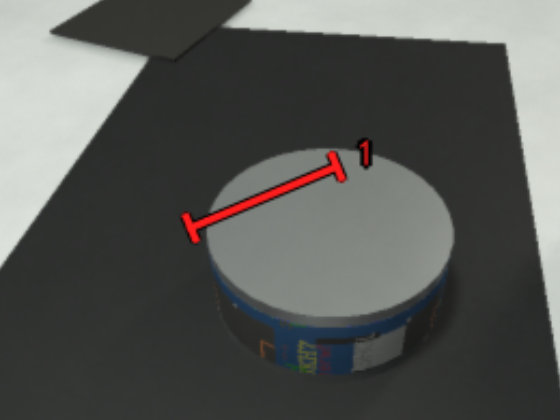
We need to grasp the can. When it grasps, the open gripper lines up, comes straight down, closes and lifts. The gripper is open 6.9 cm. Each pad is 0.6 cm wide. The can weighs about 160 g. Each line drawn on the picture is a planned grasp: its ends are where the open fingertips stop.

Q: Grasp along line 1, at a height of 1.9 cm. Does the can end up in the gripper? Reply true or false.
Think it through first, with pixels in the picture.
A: Open fingertips: [190, 227] and [336, 166]
Way in: clear.
The fingers overlap it by 1.6 cm from their tips.
They only catch its edge, so the first finger pushes it aside.
Answer: false
